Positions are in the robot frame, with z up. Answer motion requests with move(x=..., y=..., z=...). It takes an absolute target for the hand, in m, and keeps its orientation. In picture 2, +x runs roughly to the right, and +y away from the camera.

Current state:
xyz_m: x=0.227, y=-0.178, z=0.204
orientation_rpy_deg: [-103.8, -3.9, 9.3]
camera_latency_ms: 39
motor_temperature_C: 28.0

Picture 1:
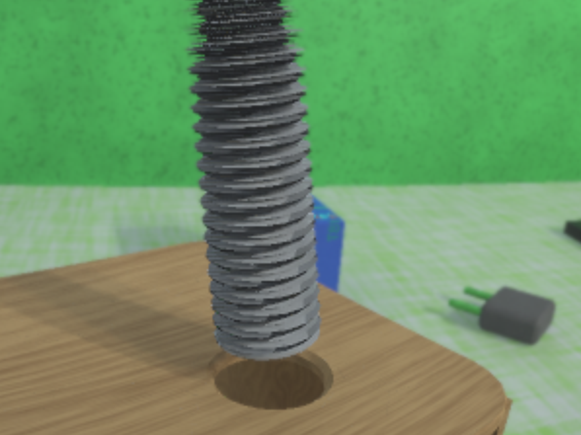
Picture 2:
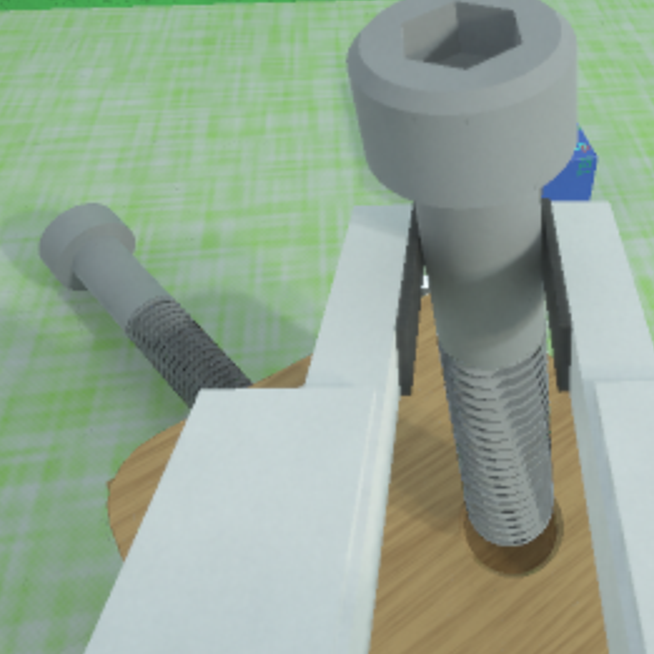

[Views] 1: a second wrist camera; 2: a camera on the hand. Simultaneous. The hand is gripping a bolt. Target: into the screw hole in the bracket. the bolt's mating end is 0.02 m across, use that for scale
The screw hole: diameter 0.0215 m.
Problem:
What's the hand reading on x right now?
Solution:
0.227 m
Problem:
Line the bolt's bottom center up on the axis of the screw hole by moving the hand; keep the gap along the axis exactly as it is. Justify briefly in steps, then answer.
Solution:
Now at x=0.227, y=-0.178, z=0.204
Move by x=0.001, y=0.000, z=0.000
x: 0.227 + 0.001 = 0.228
y: -0.178 + 0.000 = -0.178
z: 0.204 + 0.000 = 0.204
Answer: move(x=0.228, y=-0.178, z=0.204)
